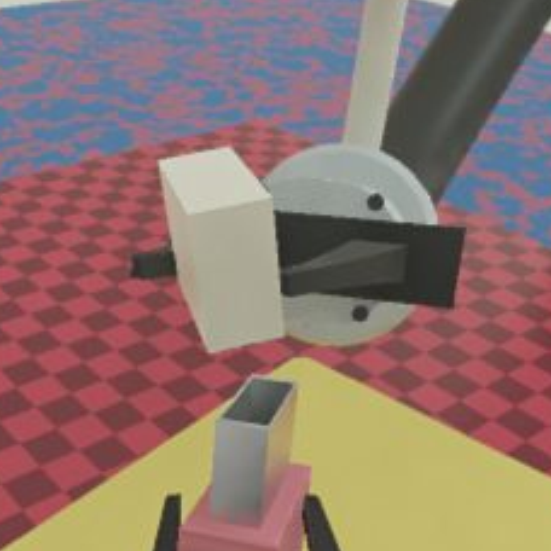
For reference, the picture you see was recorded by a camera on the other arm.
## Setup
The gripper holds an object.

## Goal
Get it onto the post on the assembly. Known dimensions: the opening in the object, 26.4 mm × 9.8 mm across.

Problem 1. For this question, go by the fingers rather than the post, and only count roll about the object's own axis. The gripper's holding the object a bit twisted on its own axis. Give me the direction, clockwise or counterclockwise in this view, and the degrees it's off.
Counterclockwise, 28°
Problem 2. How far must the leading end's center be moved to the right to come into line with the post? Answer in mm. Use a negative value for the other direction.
7.2
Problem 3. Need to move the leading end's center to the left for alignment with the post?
no
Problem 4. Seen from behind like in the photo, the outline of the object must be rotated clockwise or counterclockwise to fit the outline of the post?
clockwise
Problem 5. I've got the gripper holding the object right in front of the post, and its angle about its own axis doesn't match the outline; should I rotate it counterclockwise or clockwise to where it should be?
Rotate it 28° clockwise.
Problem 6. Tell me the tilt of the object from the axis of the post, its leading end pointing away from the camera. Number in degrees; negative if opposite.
13
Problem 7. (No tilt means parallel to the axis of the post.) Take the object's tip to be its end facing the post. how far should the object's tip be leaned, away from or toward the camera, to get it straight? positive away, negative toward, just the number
-13°
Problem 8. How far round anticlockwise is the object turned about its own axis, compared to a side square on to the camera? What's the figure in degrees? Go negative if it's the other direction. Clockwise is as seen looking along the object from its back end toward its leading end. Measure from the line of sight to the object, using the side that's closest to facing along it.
9
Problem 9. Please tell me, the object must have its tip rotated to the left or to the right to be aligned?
To the left.
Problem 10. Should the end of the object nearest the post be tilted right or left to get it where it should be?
left
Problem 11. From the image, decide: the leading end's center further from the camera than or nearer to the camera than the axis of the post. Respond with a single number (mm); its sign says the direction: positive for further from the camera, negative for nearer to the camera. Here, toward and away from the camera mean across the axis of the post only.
15.0
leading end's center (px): (227, 308)
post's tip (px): (260, 399)
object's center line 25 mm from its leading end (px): (210, 177)
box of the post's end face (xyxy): [215, 374, 298, 430]
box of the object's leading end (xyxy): [178, 270, 284, 354]
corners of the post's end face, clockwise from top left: (252, 374), (298, 381), (269, 430), (215, 420)
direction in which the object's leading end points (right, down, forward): [0.14, 0.82, 0.55]
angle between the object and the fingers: 112 degrees
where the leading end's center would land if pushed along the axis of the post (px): (223, 369)
